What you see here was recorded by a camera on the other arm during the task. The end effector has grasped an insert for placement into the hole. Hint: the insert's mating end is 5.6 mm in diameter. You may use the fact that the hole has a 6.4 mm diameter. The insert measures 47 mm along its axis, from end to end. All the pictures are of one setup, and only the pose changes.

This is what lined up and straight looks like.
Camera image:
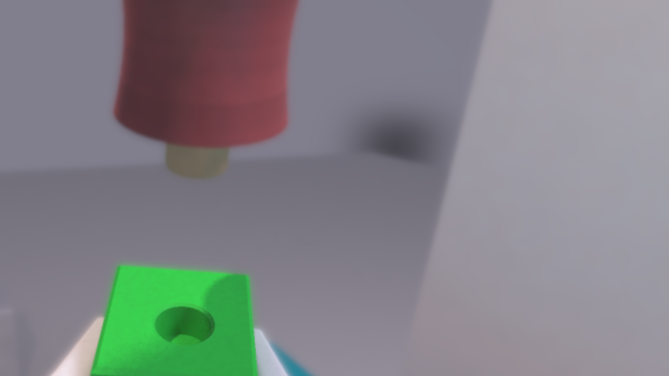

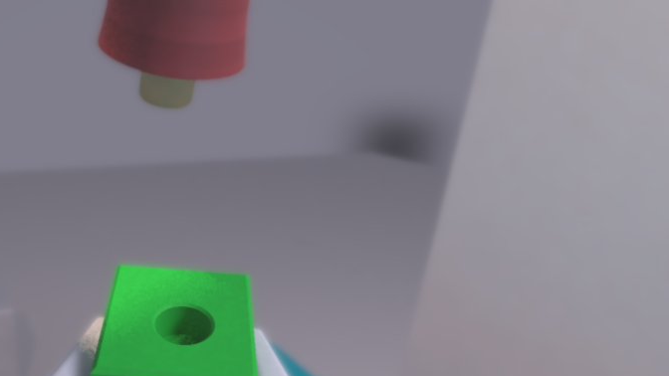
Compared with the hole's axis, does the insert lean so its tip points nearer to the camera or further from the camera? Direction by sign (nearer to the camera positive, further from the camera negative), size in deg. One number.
-4

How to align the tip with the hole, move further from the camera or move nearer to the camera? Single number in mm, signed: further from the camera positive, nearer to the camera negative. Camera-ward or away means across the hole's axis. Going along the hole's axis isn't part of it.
-11.4

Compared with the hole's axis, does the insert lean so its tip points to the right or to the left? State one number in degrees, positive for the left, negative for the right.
+6

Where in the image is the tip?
(165, 97)

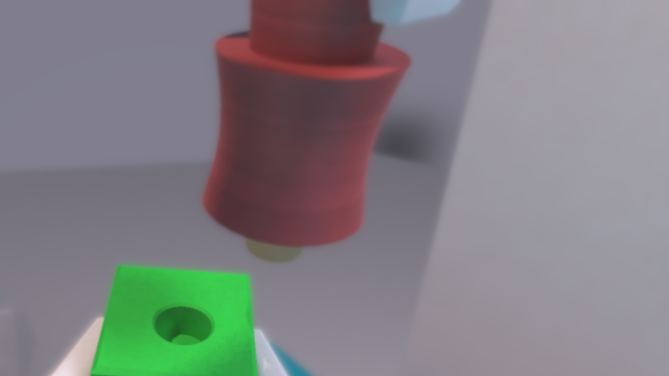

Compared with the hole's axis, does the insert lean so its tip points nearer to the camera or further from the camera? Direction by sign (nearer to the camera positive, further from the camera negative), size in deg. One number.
0

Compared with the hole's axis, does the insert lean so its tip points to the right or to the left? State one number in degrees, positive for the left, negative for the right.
-1

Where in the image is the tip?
(273, 247)
